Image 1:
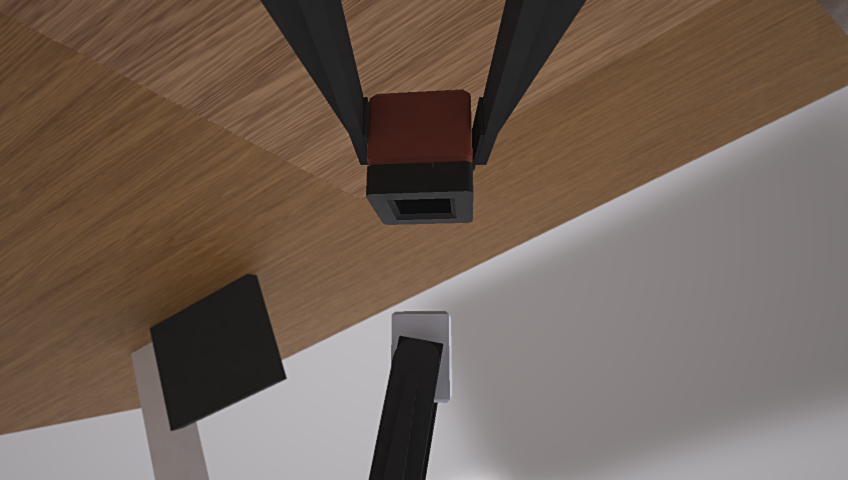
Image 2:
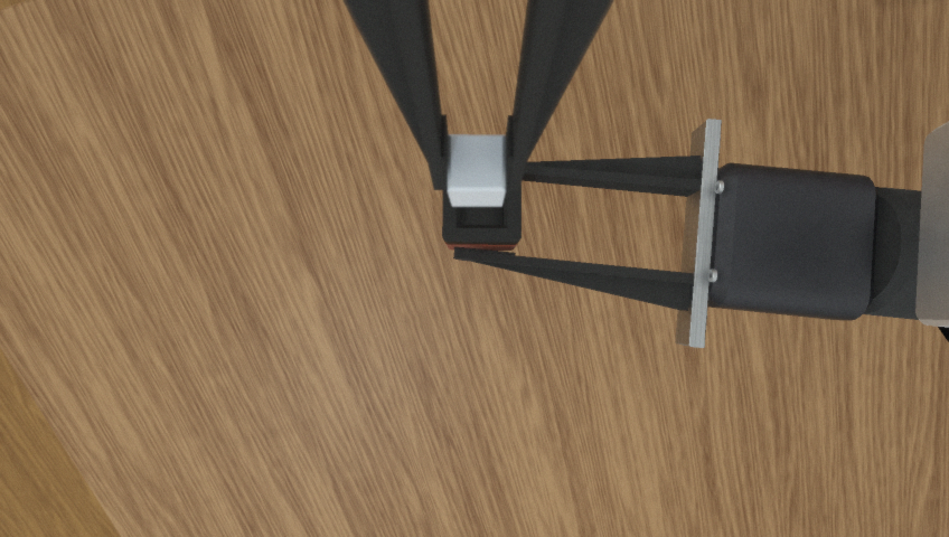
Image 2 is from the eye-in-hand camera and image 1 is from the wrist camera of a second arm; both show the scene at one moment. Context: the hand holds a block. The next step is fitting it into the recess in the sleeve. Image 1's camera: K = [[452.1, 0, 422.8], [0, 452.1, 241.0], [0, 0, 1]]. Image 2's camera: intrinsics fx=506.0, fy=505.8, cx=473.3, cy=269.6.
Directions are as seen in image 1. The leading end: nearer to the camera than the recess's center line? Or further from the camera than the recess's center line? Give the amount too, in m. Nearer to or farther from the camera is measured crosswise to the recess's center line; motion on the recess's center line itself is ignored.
0.002 m further
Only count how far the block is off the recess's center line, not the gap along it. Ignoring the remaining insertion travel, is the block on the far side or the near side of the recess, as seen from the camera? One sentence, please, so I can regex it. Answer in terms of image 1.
It is on the far side.
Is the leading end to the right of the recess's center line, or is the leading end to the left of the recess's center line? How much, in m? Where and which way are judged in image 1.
0.000 m
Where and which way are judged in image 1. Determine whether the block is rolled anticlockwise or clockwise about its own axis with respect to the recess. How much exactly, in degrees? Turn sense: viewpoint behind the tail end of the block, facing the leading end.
0 degrees
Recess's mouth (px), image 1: (423, 209)
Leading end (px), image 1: (422, 313)
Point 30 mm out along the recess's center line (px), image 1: (423, 313)
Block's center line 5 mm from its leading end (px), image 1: (422, 331)
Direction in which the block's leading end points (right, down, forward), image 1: [0.00, -0.97, 0.24]
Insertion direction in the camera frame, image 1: [0.00, -0.97, 0.25]
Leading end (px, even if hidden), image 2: (477, 182)
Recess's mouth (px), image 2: (482, 202)
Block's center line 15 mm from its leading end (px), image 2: (476, 169)
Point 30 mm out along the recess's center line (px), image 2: (482, 183)
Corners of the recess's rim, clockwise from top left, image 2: (460, 181), (503, 181), (503, 224), (460, 224)
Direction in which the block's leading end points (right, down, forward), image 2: [0.01, 0.06, 1.00]
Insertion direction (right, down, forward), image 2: [0.01, 0.06, 1.00]
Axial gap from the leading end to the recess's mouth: 0.030 m
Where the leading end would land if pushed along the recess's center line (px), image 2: (477, 201)
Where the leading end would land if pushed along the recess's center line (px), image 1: (423, 211)
